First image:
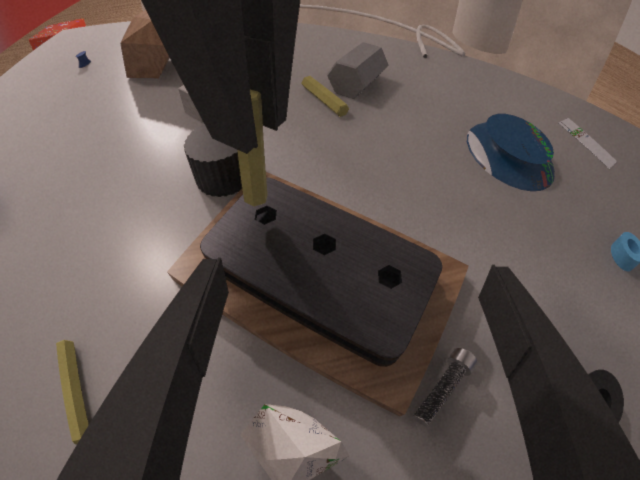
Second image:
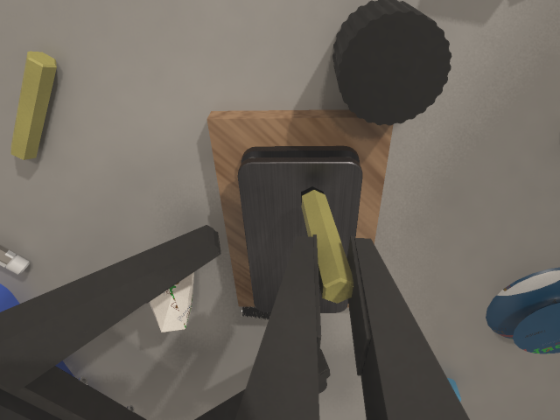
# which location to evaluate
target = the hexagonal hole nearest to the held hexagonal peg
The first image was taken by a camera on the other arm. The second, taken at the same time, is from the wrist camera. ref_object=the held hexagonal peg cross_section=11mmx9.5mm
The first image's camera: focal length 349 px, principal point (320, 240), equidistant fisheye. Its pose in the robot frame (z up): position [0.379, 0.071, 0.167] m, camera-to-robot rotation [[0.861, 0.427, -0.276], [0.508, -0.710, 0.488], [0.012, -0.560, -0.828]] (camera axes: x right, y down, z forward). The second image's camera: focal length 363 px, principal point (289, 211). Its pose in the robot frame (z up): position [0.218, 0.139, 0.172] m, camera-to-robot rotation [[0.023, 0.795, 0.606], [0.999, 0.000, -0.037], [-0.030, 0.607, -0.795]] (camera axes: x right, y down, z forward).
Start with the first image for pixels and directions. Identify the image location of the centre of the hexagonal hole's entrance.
(265, 214)

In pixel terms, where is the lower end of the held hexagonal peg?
(256, 199)

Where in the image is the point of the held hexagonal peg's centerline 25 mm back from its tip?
(251, 152)

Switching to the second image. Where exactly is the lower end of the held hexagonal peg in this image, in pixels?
(313, 200)

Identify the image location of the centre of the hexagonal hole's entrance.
(312, 197)

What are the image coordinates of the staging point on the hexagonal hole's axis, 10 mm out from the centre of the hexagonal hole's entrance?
(312, 211)

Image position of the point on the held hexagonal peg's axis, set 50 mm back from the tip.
(338, 291)

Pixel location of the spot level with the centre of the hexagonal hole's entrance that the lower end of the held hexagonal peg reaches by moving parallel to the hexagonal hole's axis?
(312, 189)

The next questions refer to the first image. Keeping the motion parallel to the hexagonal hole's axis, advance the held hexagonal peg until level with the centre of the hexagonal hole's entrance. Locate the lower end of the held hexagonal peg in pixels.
(258, 211)

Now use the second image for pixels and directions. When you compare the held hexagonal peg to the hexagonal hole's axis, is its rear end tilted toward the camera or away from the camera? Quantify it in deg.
Toward, 1.9°

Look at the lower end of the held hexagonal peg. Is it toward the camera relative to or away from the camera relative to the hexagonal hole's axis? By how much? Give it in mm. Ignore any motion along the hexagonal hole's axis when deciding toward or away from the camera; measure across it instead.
Toward, 4.3 mm

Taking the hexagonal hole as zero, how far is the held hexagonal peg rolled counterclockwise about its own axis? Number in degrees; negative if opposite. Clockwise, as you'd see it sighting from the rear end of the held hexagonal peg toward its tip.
-2.1

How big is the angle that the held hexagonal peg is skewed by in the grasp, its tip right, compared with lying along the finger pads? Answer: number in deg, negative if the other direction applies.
-7.4

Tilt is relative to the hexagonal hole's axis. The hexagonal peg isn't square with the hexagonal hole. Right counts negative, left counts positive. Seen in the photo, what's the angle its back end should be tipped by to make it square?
7.6°

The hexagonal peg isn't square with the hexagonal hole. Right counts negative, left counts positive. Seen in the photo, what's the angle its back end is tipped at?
-7.6°

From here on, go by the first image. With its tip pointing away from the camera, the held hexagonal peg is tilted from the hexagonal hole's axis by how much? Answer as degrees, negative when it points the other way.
-6.9

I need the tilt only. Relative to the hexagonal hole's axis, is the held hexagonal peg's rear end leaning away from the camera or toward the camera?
Away
